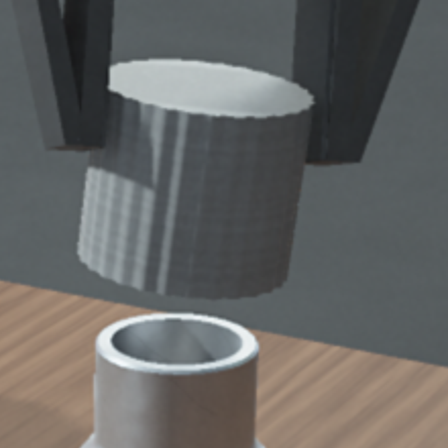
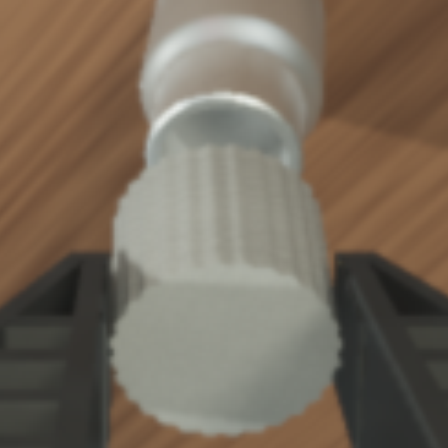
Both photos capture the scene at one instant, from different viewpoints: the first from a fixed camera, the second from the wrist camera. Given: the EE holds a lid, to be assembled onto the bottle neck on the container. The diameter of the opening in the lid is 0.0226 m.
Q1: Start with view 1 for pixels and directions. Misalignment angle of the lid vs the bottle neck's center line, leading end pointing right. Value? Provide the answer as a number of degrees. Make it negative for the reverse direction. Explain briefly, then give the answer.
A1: Leading end at (182, 262)
20 mm back along its center line: (202, 111)
If it were straight, that would be at (185, 110)
The difference has a component of 17.1 px right
At about 8.14 px/mm, that's 17.1 / 8.14 = 2.1 mm
Its rear end leans asin(2.1 / 20) = 6° that way, so its leading end points left
Answer: -6

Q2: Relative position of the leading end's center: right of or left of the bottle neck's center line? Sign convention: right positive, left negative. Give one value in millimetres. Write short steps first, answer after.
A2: Leading end at (182, 262), bottle neck at (176, 341)
Gap along the axis ≈ 11.6 mm
Pushed straight on, it lands at (180, 348)
Its miss has a component of 3.8 px right
Scale that way ≈ 7.78 px/mm
Offset = 3.8 / 7.78 = 0.5 mm
Answer: 0.5

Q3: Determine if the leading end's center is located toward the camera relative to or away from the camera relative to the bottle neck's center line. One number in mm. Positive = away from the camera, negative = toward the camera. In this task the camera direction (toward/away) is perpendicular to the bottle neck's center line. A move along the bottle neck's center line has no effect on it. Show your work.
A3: View 1: leading end at (182, 262), bottle neck at (176, 341)
View 2: leading end at (217, 230), bottle neck at (223, 162)
Let g be the gap along the axis, d the offset away from view 1's camera, and s the offset to the right in view 1
s ≈ 0.5 mm
In view 1 it looks 10.0 mm out along the axis: 0.93 g + 0.36 d = 10.0
In view 2 it looks 8.6 mm out along the axis: 0.57 g - 0.82 d + 0.11 s = 8.6
Solving: g = 11.7 mm, d = -2.3 mm
Answer: -2.3

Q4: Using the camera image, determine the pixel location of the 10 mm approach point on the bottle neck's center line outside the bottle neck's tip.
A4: (178, 268)

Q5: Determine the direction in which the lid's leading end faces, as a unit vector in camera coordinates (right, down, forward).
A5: [-0.08, 0.93, 0.35]

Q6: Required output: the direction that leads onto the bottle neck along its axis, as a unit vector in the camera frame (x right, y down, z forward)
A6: [0.02, 0.94, 0.35]

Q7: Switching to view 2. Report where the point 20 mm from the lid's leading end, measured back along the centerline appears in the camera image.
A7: (224, 335)

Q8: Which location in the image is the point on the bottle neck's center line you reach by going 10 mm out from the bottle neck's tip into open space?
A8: (219, 206)

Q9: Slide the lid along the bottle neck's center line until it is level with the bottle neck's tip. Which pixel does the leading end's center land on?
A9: (223, 178)
